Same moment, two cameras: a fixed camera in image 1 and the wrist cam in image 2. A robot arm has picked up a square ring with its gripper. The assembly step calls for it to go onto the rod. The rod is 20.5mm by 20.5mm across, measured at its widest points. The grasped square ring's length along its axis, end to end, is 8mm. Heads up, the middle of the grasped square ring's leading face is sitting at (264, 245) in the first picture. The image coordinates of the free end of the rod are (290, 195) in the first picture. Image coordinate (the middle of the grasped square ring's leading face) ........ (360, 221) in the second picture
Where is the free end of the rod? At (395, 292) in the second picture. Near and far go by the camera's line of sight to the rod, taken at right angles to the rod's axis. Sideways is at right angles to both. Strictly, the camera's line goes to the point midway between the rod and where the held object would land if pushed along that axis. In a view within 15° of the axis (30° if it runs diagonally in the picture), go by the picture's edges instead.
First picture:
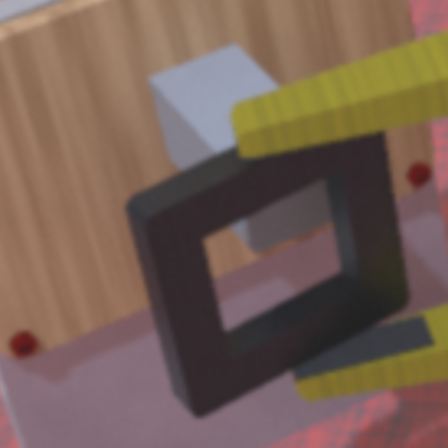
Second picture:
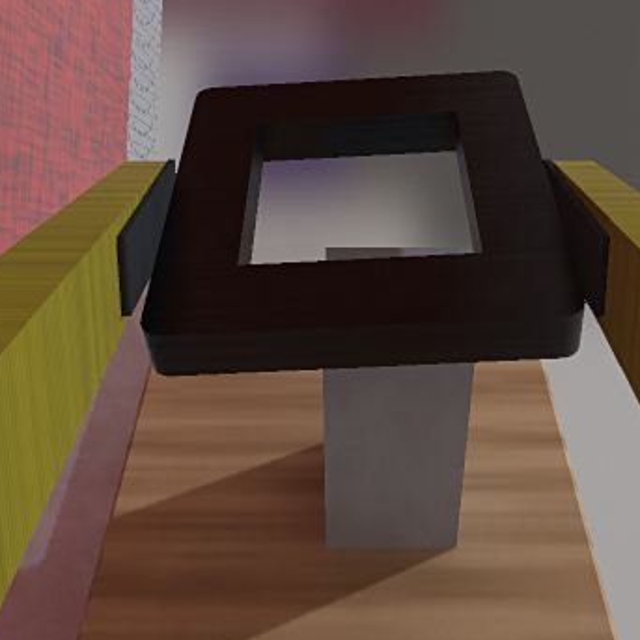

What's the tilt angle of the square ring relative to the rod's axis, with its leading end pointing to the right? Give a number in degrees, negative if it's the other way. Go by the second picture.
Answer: 4
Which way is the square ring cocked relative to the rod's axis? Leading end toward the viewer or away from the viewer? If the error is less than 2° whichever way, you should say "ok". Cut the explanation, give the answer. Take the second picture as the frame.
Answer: Away
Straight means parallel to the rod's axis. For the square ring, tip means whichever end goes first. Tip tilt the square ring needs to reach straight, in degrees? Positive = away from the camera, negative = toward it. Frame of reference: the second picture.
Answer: -6°
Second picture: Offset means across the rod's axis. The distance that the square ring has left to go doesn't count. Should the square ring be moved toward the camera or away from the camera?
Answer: toward the camera
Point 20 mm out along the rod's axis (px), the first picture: (334, 243)
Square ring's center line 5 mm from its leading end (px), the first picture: (277, 258)
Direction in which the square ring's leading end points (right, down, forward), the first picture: [-0.61, -0.56, 0.56]
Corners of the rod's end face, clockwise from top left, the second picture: (325, 247), (459, 247), (476, 344), (322, 344)
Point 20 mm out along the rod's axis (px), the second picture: (399, 176)
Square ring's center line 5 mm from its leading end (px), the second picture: (358, 196)
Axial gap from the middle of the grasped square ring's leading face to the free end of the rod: 5.4 mm
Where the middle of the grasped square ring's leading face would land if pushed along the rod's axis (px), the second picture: (360, 250)
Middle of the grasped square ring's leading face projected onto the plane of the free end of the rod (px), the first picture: (253, 232)
